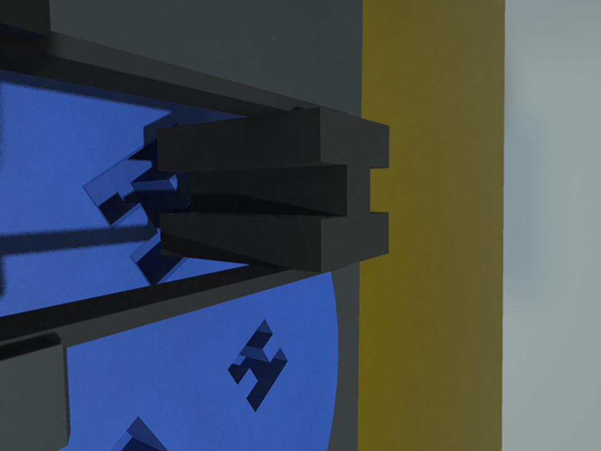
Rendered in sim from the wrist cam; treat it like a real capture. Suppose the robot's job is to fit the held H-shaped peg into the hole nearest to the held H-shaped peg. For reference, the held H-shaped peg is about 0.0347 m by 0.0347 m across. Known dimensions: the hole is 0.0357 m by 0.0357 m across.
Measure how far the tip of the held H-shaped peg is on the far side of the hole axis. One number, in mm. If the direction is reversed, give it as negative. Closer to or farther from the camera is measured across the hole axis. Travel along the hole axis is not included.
+7.8

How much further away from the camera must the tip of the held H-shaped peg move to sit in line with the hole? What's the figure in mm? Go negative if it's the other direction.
-7.8

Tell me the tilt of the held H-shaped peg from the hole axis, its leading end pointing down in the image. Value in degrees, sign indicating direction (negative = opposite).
-2

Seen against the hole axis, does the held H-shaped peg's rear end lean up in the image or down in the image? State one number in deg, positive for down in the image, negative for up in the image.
+2

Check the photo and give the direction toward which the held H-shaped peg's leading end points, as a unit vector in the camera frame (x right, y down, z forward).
[-0.82, -0.04, 0.57]

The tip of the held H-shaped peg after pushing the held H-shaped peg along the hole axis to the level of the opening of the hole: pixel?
(185,193)

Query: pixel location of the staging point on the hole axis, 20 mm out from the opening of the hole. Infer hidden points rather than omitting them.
(210,203)

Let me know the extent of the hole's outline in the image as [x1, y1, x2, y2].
[88, 132, 224, 279]

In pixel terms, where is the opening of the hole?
(165,205)

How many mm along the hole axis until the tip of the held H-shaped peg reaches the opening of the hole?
9.6 mm

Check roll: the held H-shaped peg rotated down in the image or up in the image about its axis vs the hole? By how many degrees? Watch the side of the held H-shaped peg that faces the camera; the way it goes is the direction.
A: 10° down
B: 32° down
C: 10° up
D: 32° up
D

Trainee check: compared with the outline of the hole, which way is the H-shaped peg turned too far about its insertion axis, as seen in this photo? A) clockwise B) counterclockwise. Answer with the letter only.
A

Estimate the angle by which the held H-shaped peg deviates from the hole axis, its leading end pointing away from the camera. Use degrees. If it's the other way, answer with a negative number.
-1

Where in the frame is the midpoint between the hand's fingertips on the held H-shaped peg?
(329,190)

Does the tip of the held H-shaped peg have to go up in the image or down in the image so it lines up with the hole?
down

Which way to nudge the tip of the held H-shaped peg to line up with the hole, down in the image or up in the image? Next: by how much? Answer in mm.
down, 3.5 mm

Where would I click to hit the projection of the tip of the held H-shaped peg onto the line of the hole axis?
(186,204)

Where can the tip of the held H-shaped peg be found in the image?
(205,192)
